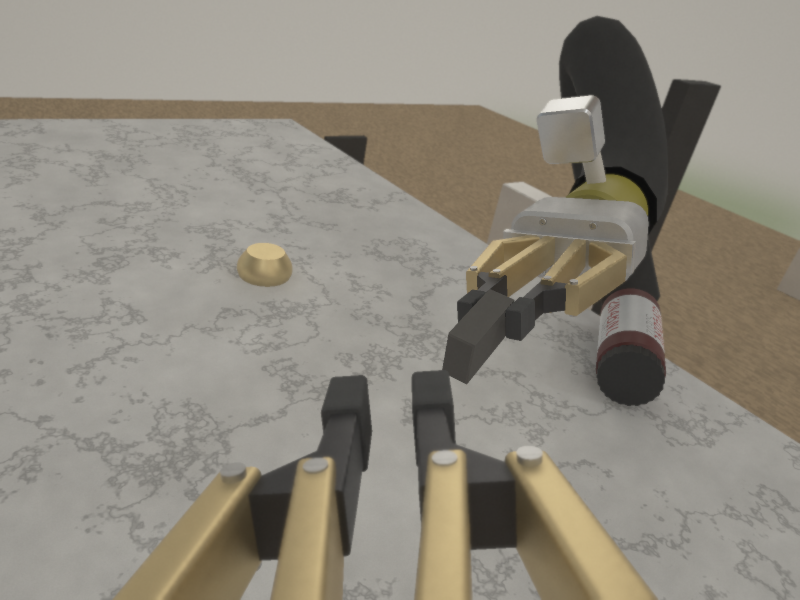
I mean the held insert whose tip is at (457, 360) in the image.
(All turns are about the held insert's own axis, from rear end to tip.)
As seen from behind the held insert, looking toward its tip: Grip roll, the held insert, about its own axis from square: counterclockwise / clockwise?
counterclockwise

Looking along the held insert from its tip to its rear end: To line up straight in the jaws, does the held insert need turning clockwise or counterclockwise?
counterclockwise
